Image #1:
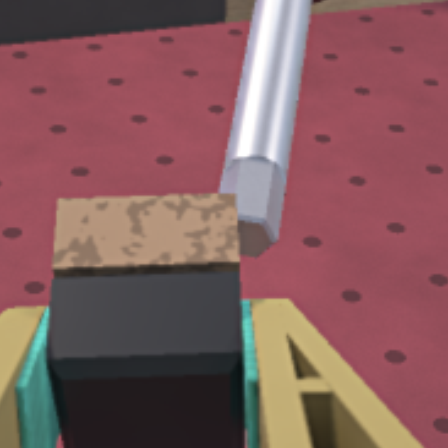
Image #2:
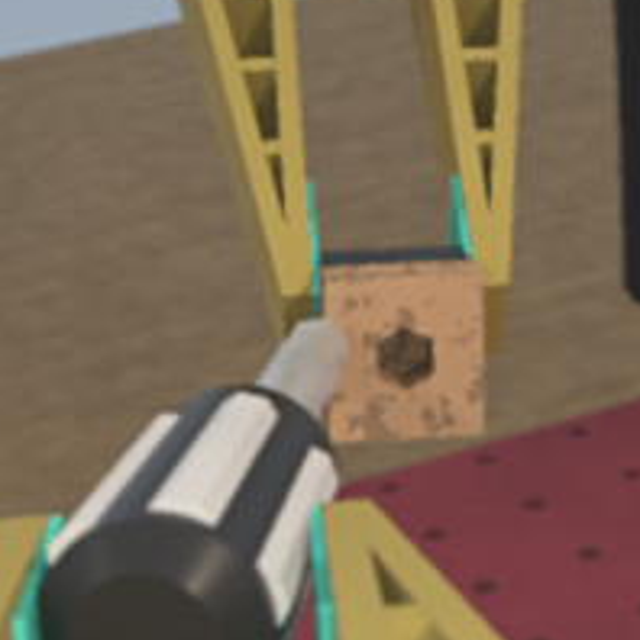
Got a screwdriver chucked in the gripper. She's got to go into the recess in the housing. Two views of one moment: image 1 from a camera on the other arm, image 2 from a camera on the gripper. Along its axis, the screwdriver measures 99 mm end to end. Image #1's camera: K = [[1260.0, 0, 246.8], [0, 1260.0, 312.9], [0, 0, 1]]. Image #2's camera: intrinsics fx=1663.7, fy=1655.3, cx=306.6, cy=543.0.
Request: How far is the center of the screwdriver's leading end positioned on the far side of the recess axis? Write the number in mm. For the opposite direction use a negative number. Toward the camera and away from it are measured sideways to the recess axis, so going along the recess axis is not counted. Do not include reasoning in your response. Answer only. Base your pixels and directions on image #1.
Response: -2.6
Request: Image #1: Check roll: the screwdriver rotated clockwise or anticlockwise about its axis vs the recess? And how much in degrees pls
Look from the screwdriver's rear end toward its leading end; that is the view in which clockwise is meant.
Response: 22.2° clockwise
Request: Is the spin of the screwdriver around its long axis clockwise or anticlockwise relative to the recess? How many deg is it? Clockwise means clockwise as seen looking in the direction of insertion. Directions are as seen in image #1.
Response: 22.2° clockwise
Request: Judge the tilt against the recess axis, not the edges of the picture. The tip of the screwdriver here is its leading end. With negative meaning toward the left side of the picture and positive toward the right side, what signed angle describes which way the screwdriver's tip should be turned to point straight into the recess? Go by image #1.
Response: +9.2°
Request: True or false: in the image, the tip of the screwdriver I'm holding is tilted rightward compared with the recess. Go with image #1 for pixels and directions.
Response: False
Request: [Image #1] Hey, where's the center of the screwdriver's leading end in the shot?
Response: (244, 238)
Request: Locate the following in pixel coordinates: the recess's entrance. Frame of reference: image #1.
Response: (153, 260)
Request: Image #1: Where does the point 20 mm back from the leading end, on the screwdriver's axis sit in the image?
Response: (263, 124)
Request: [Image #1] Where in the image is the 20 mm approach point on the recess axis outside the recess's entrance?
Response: (154, 144)
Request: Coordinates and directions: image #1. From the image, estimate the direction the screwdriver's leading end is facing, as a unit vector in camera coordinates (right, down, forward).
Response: [-0.12, 0.76, -0.64]
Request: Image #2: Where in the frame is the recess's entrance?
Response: (405, 359)
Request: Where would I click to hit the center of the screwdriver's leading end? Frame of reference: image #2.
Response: (319, 345)
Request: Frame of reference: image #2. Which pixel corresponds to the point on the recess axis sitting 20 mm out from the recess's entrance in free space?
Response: (420, 397)
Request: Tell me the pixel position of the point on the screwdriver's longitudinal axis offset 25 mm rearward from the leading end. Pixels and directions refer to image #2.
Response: (291, 393)
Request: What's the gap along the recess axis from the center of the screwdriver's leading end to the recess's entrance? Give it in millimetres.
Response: 0.7 mm
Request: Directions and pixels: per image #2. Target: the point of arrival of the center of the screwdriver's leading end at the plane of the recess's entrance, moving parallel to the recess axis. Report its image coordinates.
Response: (319, 344)
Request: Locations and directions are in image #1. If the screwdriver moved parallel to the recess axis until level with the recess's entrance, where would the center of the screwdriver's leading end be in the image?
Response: (244, 242)
